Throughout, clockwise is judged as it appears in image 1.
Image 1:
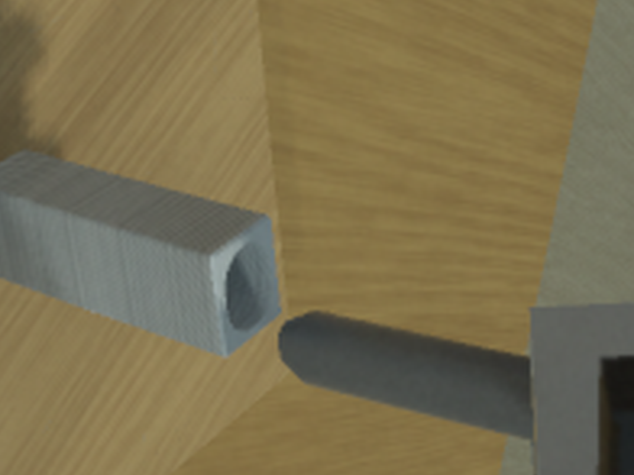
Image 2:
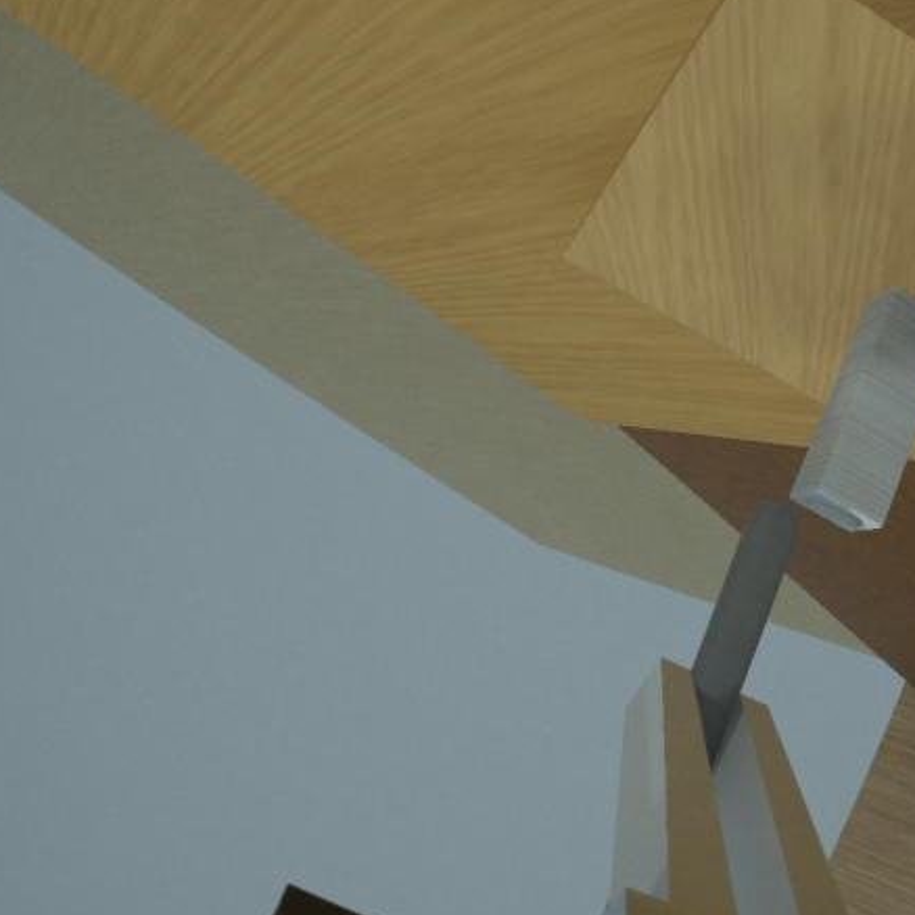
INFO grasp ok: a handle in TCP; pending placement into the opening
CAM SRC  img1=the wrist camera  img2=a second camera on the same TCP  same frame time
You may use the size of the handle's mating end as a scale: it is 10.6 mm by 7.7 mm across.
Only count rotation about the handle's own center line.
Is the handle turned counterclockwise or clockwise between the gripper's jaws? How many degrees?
clockwise, 6 degrees

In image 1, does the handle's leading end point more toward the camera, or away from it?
away
